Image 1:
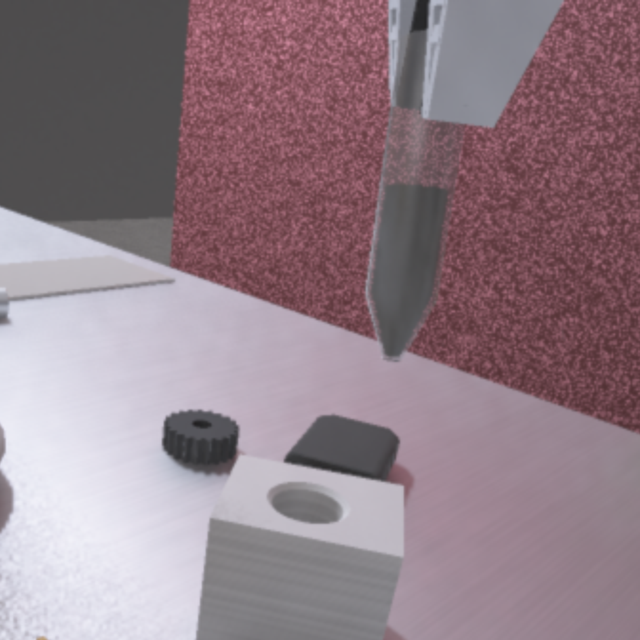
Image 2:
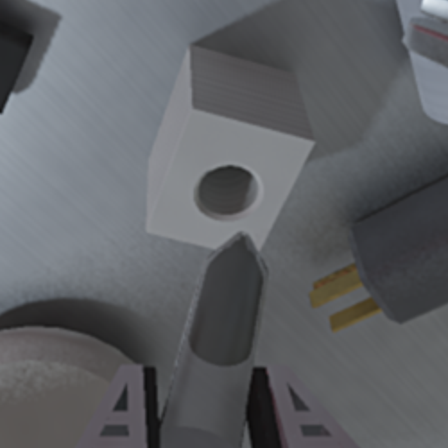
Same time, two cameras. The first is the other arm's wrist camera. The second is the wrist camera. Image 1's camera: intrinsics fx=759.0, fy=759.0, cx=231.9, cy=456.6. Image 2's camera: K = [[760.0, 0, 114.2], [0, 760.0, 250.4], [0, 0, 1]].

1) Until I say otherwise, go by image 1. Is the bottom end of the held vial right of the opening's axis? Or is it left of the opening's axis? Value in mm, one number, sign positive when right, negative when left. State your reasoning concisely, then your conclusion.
Tip at x=391, y=360, opening at x=308, y=501
Gap along the axis ≈ 32.4 mm
Pushed straight in, it lands at x=360, y=505
Its miss has a component of 51.8 px right
Scale that way ≈ 4.79 px/mm
Offset = 51.8 / 4.79 = 10.8 mm
Answer: 10.8

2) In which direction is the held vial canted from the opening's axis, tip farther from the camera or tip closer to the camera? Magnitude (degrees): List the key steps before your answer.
If it were straight, the held vial would be seen about 73° from end-on
It's seen about 84° from end-on
Its tail end leans 84 - 73 = 11° farther from the camera, so its tip points closer to the camera
Answer: closer, 11°

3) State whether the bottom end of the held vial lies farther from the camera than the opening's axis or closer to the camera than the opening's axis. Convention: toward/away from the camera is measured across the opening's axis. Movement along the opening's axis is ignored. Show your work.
Image 1: tip at x=391, y=360, opening at x=308, y=501
Image 2: tip at x=242, y=237, opening at x=228, y=193
Let g be the gap along the axis, d the offset away from image 1's camera, and s the offset to the right in image 1
s ≈ 10.8 mm
In image 1 it looks 29.8 mm out along the axis: 0.88 g + 0.47 d - 0.02 s = 29.8
In image 2 it looks 2.0 mm across the axis (right is positive): -0.9 d + 0.44 s = 2.0
Solving: g = 32.5 mm, d = 3.1 mm
Answer: farther

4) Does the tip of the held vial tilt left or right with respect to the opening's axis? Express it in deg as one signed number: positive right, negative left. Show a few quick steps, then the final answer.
Tip at x=391, y=360
30 mm back along its center line: x=415, y=197
If it were straight, that would be at x=426, y=198
The difference has a component of 9.7 px left
At about 5.66 px/mm, that's 9.7 / 5.66 = 1.7 mm
Its tail end leans asin(1.7 / 30) = 3° that way, so its tip points right
Answer: 3
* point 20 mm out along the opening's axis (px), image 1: x=324, y=414
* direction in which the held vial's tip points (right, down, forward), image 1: [-0.09, 0.96, 0.25]
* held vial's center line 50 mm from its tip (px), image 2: x=202, y=425
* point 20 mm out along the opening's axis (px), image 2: x=233, y=242
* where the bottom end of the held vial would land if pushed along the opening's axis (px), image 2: x=232, y=155
